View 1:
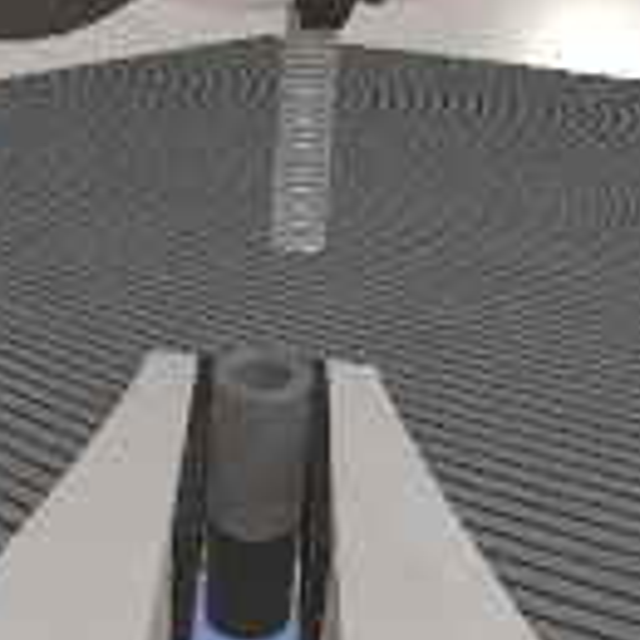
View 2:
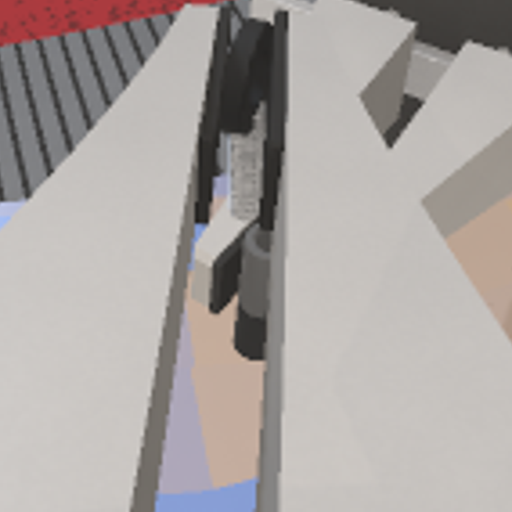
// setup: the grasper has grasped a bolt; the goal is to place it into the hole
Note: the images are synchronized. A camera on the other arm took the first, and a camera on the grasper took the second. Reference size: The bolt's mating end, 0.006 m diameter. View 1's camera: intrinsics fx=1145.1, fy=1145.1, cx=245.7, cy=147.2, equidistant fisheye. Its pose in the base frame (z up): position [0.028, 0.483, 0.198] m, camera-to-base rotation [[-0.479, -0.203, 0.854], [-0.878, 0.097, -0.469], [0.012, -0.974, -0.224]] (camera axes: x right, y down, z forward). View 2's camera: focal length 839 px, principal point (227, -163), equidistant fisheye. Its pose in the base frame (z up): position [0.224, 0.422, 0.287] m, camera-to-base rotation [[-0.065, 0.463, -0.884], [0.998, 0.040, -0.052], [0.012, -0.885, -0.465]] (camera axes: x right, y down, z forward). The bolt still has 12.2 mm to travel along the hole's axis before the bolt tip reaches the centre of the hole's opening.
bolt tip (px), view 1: (297, 242)
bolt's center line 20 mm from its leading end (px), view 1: (309, 61)

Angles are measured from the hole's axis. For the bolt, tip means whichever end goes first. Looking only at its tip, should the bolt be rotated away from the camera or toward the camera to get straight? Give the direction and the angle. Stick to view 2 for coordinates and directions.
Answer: Toward the camera, 4°

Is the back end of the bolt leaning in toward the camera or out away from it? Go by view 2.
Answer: toward
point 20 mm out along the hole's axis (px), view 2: (282, 166)
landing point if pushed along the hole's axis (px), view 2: (240, 252)
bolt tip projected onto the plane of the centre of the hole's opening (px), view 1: (290, 340)
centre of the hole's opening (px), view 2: (272, 239)

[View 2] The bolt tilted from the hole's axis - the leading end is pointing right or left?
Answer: right

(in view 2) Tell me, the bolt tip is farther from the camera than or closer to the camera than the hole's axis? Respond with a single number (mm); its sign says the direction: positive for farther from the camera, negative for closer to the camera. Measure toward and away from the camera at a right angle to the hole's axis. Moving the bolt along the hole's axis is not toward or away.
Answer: -5

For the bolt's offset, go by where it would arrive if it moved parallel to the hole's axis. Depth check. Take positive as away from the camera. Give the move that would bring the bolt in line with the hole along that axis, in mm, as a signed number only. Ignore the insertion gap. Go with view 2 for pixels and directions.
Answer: +5
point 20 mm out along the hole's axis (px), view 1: (271, 199)
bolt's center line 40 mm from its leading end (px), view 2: (250, 41)
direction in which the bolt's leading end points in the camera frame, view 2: [-0.01, 0.91, 0.41]
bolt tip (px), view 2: (244, 209)
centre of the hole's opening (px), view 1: (262, 370)
